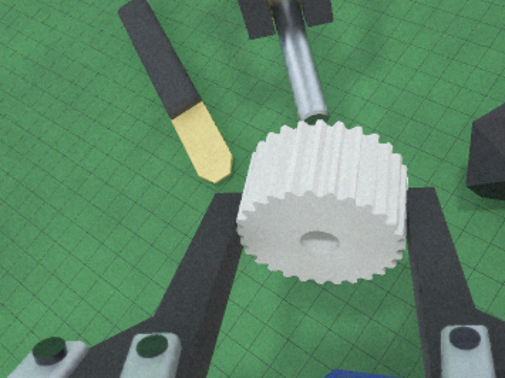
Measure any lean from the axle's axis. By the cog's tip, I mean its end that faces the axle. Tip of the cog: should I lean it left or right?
Left.
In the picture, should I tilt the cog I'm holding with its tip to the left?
Yes
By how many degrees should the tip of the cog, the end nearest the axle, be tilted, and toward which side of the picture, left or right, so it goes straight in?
18° to the left
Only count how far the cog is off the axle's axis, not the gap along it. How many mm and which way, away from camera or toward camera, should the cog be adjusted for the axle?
2.9 mm away from the camera.
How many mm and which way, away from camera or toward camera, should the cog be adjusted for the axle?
2.9 mm away from the camera.
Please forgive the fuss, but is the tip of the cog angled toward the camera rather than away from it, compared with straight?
No
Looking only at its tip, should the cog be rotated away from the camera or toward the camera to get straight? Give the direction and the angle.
Toward the camera, 15°
